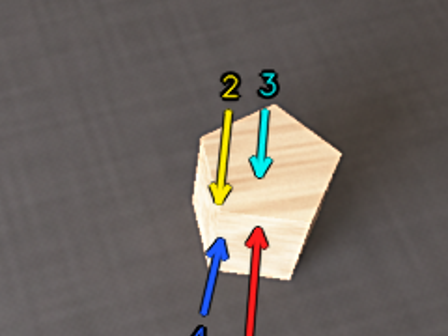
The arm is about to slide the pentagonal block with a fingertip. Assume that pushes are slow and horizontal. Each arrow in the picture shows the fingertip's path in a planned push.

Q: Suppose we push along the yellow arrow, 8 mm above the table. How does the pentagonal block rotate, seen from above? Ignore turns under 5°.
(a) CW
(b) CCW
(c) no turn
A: b
